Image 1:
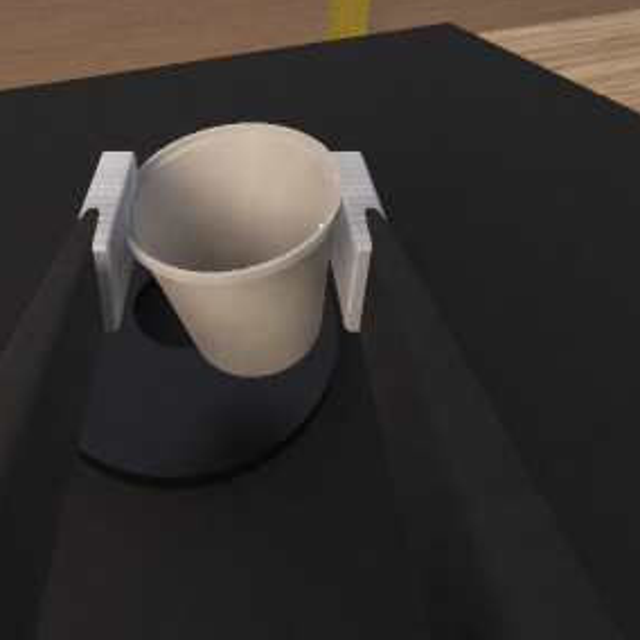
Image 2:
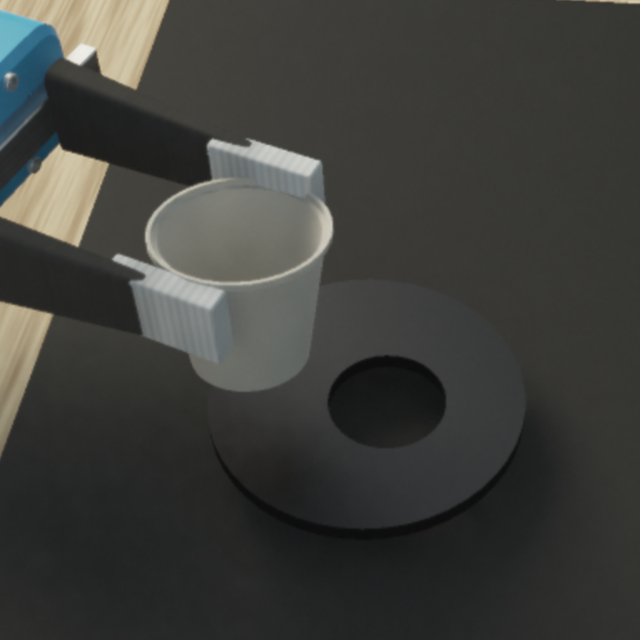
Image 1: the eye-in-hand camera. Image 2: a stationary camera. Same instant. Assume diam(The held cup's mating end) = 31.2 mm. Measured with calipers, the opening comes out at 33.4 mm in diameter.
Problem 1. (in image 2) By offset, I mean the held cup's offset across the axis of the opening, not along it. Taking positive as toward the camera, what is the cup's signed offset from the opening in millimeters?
+2.3 mm

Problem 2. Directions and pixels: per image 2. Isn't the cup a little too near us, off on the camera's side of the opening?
Yes

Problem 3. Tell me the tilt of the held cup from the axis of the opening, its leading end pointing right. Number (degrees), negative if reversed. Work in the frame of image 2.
-1

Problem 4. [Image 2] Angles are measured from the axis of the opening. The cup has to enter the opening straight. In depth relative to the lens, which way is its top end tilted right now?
Away from the lens
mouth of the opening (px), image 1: (187, 302)
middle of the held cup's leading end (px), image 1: (256, 315)
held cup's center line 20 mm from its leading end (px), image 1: (243, 256)
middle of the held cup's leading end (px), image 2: (250, 351)
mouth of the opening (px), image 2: (387, 400)
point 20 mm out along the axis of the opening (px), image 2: (386, 354)
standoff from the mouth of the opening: 28.0 mm
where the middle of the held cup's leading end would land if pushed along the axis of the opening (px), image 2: (258, 417)
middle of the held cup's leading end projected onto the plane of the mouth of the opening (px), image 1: (255, 390)

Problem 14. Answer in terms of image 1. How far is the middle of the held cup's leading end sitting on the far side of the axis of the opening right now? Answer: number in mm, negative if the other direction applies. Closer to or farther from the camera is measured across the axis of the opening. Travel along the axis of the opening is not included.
-30.9

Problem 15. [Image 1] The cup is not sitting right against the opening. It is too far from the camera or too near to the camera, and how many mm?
Too near to the camera, by 30.9 mm.
